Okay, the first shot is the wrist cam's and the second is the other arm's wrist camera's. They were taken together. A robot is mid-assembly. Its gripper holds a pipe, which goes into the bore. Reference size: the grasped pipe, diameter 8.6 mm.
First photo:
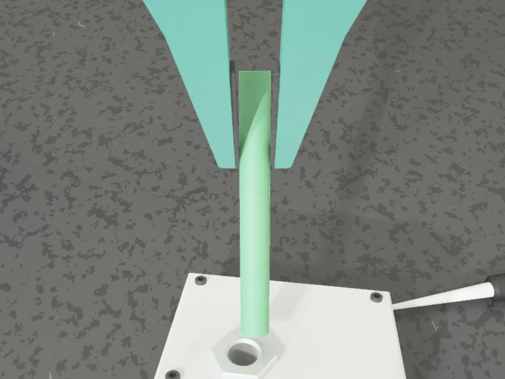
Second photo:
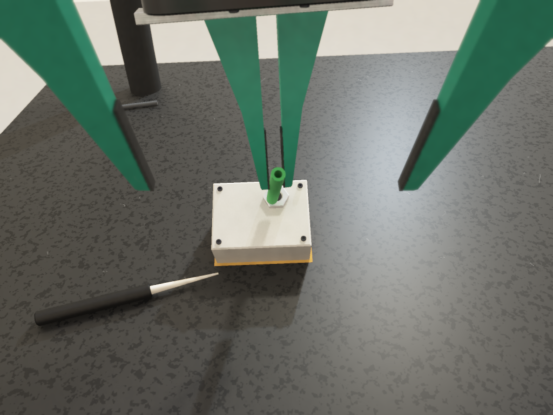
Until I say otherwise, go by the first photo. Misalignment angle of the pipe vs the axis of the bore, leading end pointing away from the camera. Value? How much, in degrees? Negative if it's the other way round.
-16
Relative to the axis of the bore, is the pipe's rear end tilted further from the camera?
yes
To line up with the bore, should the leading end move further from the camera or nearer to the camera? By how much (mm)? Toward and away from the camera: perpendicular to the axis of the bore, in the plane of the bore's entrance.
nearer, 4.5 mm
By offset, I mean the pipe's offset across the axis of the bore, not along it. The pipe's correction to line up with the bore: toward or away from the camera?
Toward
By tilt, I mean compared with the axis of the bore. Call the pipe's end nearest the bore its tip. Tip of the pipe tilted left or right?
Right
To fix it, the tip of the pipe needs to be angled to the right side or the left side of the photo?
It needs to be angled to the left side.
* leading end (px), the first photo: (254, 330)
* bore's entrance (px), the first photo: (243, 352)
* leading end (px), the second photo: (272, 198)
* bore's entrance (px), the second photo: (275, 195)
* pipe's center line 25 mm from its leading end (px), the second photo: (273, 192)
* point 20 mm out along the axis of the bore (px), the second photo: (275, 183)
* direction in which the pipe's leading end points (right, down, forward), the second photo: [-0.06, 0.17, 0.98]
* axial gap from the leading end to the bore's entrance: 4.3 mm
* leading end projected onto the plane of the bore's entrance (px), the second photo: (272, 201)
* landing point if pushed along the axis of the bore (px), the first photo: (254, 341)
